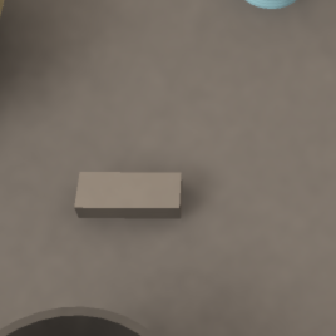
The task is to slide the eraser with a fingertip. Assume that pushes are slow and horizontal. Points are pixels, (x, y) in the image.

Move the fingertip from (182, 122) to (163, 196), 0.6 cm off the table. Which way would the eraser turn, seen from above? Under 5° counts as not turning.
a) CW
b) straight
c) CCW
a
